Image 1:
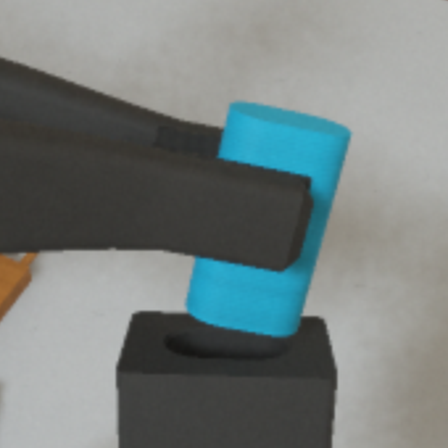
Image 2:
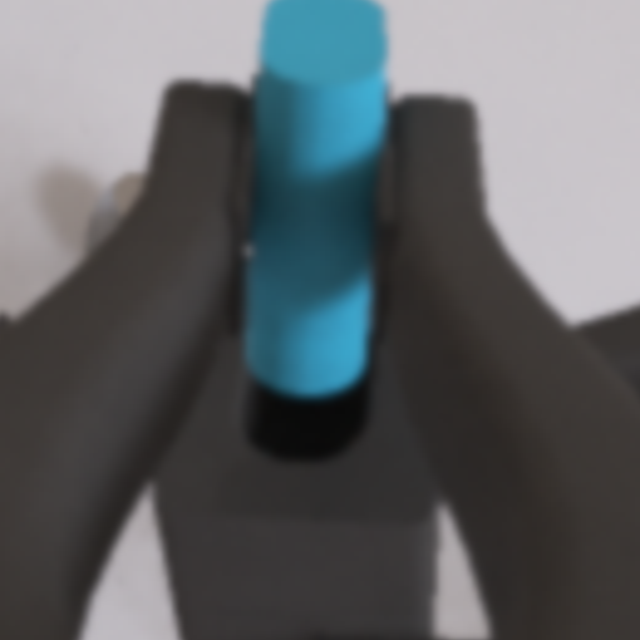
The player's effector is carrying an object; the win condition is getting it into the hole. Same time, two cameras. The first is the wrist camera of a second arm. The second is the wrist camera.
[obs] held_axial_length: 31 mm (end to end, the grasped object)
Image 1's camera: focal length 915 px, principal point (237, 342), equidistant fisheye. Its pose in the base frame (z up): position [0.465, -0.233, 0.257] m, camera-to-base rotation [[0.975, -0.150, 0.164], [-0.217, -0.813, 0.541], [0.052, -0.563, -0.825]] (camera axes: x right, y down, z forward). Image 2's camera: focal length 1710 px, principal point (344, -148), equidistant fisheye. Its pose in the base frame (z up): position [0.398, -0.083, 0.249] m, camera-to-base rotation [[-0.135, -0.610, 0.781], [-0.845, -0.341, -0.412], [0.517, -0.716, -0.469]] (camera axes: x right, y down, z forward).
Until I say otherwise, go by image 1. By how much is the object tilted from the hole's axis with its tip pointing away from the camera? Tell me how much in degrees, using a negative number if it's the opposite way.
4
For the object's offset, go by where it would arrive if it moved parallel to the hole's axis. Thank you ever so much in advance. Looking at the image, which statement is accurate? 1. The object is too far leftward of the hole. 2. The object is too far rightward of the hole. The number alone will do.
2
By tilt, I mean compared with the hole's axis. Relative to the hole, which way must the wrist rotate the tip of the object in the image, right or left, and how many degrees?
Right, 11 degrees
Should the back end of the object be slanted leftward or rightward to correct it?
It should be slanted leftward.
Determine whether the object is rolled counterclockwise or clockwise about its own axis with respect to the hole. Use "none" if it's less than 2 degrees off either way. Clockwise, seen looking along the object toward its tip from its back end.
counterclockwise
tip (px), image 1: (242, 315)
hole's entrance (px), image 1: (227, 342)
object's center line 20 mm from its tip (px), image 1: (273, 189)
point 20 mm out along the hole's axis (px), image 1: (231, 213)
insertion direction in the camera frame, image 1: [-0.03, 0.92, 0.39]
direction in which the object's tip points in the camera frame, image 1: [-0.22, 0.87, 0.44]
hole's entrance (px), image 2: (306, 381)
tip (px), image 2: (306, 332)
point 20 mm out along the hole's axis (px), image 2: (296, 226)
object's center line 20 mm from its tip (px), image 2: (317, 144)
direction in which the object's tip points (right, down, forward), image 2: [-0.06, 0.93, 0.37]
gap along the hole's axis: 4.5 mm
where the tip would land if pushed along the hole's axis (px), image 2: (308, 364)
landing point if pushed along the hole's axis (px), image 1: (241, 342)
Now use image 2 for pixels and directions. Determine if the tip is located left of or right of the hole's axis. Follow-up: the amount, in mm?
0.3 mm right
